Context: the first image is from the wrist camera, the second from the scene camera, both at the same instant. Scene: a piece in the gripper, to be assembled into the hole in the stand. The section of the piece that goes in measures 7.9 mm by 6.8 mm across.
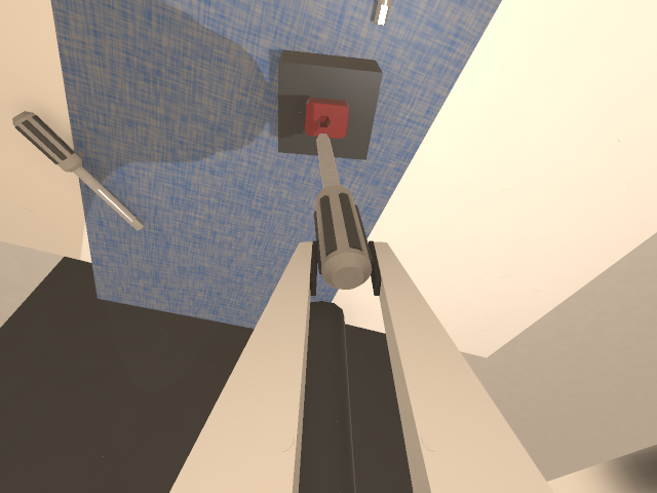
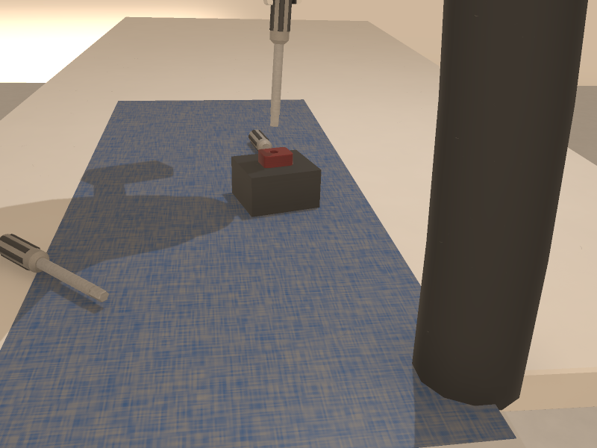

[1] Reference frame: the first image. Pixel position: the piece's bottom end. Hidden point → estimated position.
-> x=322, y=139
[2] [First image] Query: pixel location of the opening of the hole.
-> x=324, y=121
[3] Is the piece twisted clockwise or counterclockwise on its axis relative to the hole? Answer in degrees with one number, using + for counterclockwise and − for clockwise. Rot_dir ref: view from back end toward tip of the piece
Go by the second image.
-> 6
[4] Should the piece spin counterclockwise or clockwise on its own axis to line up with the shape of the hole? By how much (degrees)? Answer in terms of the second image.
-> Clockwise, 6°
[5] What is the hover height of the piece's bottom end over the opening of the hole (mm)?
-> 23.6 mm
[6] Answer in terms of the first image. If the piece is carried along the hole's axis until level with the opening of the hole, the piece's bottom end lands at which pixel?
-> x=323, y=124
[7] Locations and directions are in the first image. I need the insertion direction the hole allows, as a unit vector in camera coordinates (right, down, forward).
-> [-0.01, -0.65, 0.76]
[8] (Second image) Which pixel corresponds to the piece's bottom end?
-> x=274, y=126
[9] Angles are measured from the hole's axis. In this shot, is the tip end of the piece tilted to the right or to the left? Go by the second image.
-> It's tilted to the left.
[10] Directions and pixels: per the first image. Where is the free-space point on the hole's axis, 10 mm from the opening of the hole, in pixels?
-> x=324, y=127
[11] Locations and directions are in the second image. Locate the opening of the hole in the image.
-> x=273, y=151
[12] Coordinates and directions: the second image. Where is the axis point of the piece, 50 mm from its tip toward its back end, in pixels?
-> x=277, y=66
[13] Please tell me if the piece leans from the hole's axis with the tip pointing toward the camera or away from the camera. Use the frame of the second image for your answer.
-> Toward
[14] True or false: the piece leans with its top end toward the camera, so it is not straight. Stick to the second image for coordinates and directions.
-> False
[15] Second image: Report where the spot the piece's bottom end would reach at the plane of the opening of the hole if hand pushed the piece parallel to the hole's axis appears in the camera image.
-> x=274, y=152
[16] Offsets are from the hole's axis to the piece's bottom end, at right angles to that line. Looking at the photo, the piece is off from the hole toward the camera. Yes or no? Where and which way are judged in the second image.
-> Yes
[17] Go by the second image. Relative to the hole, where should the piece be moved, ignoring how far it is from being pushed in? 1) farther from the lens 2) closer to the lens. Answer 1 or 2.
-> 1
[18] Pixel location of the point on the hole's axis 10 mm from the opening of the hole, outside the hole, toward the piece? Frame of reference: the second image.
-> x=273, y=140
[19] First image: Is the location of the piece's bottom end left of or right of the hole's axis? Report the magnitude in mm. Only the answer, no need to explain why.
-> Left, 0.6 mm
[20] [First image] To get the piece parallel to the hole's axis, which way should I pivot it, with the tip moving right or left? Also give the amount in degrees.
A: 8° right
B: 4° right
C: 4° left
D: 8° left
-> B
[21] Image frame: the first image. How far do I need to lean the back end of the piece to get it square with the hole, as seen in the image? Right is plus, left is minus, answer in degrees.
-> -4°
